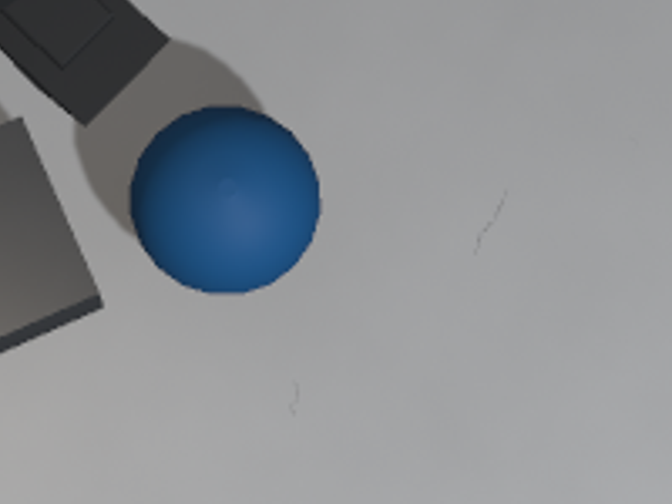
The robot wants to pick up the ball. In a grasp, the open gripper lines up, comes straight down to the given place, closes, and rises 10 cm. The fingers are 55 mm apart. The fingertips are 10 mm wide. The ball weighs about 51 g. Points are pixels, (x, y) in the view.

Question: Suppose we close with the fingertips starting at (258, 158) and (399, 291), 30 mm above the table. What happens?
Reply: A finger hits the ball on the way in.
